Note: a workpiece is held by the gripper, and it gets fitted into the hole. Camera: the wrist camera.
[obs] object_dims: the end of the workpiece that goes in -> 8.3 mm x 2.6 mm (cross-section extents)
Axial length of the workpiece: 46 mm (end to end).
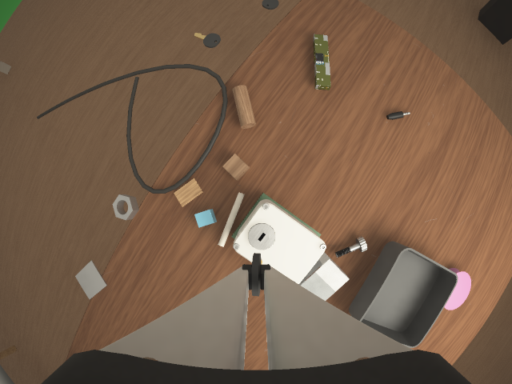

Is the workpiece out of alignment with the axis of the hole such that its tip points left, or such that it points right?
right

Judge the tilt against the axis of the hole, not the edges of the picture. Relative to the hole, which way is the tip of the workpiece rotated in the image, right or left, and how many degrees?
Right, 4 degrees

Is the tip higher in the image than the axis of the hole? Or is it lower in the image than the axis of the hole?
lower

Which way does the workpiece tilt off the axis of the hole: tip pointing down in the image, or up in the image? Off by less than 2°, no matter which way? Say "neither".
down

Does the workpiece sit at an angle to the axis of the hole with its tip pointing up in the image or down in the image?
down

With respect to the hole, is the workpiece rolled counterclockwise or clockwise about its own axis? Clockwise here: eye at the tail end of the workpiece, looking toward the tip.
counterclockwise

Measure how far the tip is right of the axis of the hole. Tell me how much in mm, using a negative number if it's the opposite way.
-1.5

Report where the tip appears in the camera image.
(260, 262)

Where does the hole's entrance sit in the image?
(261, 237)

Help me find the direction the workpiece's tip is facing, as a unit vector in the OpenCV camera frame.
[0.08, 0.10, 0.99]

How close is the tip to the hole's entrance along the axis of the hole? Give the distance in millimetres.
Hard to tell when looking along the axis: about 61 to 87 mm. A side view would settle it.

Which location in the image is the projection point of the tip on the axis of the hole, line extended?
(262, 259)

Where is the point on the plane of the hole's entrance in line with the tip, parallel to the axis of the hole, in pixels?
(260, 239)
